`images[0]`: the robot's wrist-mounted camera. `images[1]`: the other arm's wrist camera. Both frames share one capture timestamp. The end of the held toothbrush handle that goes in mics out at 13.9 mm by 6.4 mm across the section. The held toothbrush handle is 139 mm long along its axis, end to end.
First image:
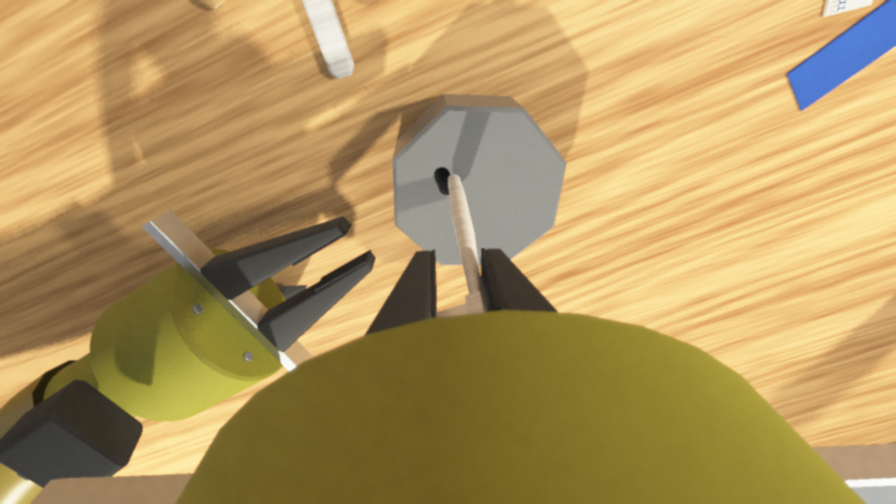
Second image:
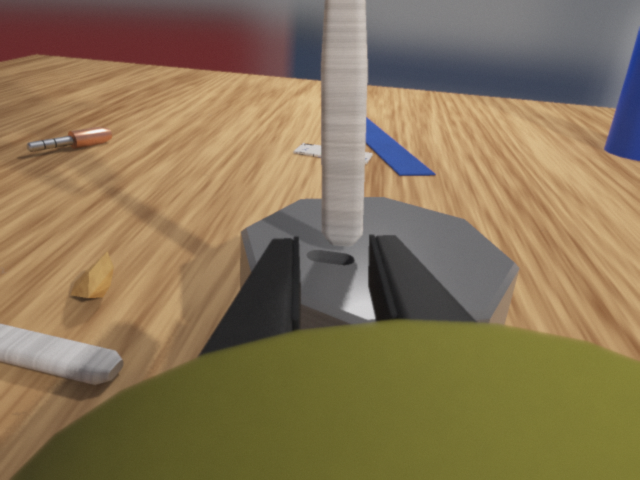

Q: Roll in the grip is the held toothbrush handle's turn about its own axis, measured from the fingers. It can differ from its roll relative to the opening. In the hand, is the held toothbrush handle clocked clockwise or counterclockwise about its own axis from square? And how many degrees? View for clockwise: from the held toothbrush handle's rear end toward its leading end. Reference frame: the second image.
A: counterclockwise, 19 degrees

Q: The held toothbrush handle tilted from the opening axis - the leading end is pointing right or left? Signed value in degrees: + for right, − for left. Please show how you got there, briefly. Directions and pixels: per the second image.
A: Leading end at (341, 243)
50 mm back along its center line: (343, 92)
If it were straight, that would be at (356, 93)
The difference has a component of 13.1 px left
At about 3.35 px/mm, that's 13.1 / 3.35 = 3.9 mm
Its rear end leans asin(3.9 / 50) = 4° that way, so its leading end points right
=> +4

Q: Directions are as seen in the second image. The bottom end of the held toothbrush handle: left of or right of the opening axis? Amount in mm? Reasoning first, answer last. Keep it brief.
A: Leading end at (341, 243), opening at (330, 257)
Gap along the axis ≈ 3.1 mm
Pushed straight in, it lands at (341, 251)
Its miss has a component of 9.9 px right
Scale that way ≈ 2.96 px/mm
Offset = 9.9 / 2.96 = 3.3 mm
=> right, 3.3 mm

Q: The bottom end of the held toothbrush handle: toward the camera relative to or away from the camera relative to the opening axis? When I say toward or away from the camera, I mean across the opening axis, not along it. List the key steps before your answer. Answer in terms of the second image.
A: The second image: leading end at (341, 243), opening at (330, 257)
The first image: leading end at (456, 184), opening at (444, 181)
Let g be the gap along the axis, d the offset away from the second image's camera, and s the offset to the right in the second image
s ≈ 3.4 mm
In the second image it looks 5.0 mm out along the axis: 0.88 g + 0.47 d = 5.0
In the first image it looks 5.8 mm across the axis (right is positive): 0.95 d + 0.3 s = 5.8
Solving: g = 3.0 mm, d = 5.0 mm
=> away

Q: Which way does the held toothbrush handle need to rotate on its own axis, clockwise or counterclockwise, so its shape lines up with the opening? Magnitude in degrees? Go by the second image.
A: counterclockwise, 1 degree

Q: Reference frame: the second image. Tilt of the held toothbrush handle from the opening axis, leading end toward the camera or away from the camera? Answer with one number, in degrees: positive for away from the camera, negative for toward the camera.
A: -1

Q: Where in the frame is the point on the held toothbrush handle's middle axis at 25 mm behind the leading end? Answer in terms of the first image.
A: (458, 200)

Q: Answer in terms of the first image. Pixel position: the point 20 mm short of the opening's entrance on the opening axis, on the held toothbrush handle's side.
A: (446, 195)

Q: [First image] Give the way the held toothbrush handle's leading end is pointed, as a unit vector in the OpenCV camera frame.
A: [-0.03, -0.44, 0.90]

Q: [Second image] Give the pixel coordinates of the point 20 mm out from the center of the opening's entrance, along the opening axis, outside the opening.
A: (335, 201)

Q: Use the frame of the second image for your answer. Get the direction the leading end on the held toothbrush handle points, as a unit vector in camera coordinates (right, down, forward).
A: [0.01, 0.91, 0.42]

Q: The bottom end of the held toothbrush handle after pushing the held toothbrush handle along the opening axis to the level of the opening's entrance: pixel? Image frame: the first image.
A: (455, 182)
